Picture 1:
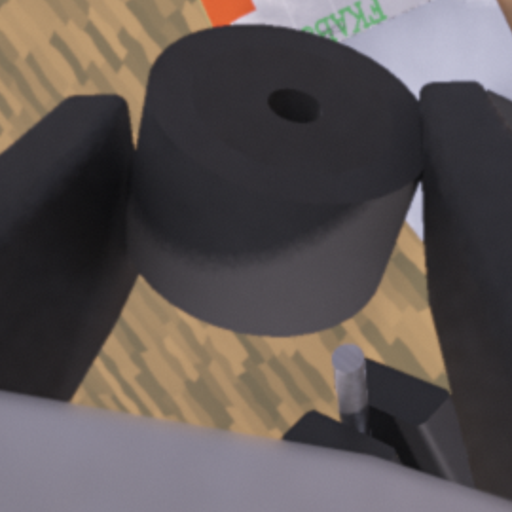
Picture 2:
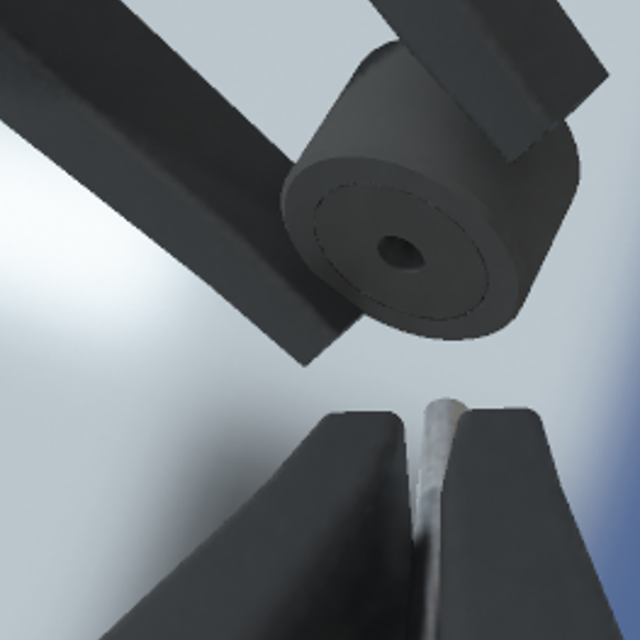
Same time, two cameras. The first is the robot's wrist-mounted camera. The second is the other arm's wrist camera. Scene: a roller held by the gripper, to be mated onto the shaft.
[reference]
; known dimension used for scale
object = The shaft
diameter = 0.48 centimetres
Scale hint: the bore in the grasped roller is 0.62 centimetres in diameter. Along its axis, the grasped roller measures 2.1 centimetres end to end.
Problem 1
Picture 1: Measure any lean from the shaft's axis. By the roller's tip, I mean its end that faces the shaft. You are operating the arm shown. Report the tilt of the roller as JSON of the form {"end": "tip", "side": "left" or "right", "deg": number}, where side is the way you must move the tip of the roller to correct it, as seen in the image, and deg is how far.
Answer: {"end": "tip", "side": "right", "deg": 19}
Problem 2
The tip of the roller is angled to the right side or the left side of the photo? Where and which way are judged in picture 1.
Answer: It is angled to the left side.
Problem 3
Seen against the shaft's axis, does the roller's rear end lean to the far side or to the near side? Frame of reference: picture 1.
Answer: Far side
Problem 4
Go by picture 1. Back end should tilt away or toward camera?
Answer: toward
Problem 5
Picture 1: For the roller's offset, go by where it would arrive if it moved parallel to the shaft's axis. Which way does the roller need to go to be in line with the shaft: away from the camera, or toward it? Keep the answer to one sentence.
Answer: It needs to go away from the camera.
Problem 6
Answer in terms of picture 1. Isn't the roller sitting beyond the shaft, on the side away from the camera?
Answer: No
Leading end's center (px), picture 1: (256, 240)
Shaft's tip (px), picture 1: (347, 358)
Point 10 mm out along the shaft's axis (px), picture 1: (343, 320)
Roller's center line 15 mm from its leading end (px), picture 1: (282, 147)
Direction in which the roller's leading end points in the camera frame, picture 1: [-0.29, 0.76, 0.58]
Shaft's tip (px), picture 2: (447, 414)
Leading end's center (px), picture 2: (400, 254)
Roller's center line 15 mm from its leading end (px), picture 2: (446, 172)
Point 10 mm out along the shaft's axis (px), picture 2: (452, 347)
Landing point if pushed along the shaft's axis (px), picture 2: (378, 450)
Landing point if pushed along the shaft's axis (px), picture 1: (284, 373)
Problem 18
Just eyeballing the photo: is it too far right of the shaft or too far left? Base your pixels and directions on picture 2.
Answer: It's too far left.
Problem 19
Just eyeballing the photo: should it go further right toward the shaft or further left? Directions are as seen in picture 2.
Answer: It should go further right.
